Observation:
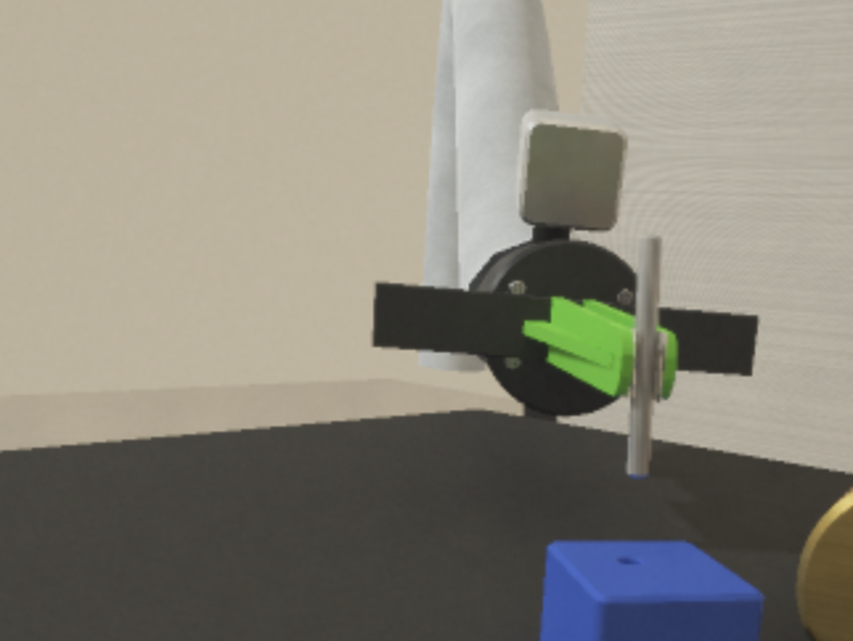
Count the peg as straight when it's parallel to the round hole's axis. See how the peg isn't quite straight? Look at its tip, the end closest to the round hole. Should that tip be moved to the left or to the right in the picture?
Left
